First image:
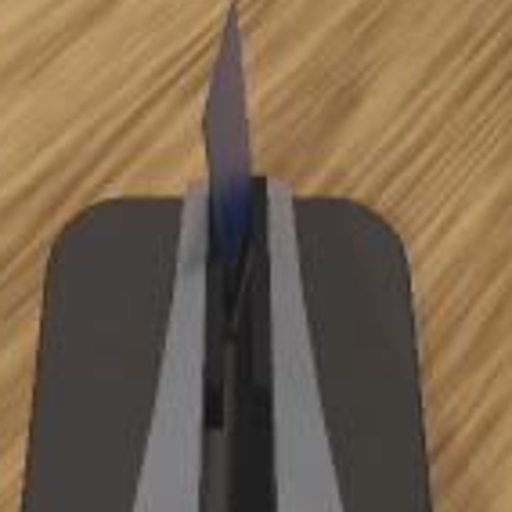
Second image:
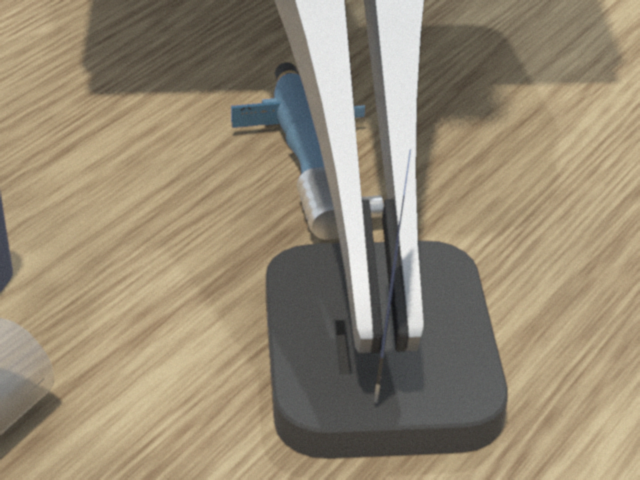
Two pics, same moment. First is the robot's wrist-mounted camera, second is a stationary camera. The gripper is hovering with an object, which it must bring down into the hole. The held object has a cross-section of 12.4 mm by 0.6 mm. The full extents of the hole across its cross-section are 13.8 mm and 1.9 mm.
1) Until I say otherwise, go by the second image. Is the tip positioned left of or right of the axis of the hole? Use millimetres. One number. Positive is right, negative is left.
6.4
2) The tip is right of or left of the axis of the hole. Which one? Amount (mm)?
Right, 6.4 mm
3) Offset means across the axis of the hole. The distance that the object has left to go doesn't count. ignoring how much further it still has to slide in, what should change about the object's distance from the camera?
make it farther
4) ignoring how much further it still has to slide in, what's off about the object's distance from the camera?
it's too close
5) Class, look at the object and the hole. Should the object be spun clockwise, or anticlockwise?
anticlockwise
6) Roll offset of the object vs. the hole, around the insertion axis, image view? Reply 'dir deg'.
cw 12
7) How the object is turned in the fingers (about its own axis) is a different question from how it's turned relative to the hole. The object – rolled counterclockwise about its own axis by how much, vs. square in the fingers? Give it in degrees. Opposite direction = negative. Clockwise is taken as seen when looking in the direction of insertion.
-12
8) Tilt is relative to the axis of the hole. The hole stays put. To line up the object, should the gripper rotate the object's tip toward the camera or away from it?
Rotate the tip 2° away from the camera.
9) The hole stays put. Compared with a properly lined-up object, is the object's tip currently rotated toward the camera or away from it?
The tip is rotated 2° toward the camera.
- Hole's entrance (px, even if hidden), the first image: (296, 366)
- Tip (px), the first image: (245, 278)
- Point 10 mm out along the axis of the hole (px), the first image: (299, 323)
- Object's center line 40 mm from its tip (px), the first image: (221, 72)
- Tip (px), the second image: (379, 377)
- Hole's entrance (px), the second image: (343, 345)
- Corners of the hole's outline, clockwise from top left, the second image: (334, 319), (345, 318), (352, 372), (341, 373)
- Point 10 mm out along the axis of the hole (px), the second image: (345, 302)
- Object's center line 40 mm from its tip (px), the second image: (405, 184)
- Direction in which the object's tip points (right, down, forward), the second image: [-0.07, 0.79, 0.61]
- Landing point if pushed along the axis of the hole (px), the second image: (378, 381)
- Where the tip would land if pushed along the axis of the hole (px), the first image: (245, 282)
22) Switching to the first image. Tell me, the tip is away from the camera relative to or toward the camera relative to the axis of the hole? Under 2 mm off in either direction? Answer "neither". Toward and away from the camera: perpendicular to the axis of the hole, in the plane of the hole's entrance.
Away
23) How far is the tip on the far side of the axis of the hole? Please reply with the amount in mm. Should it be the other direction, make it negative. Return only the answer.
8.9
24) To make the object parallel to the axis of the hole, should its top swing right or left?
Right
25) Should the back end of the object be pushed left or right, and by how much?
Right, 3°
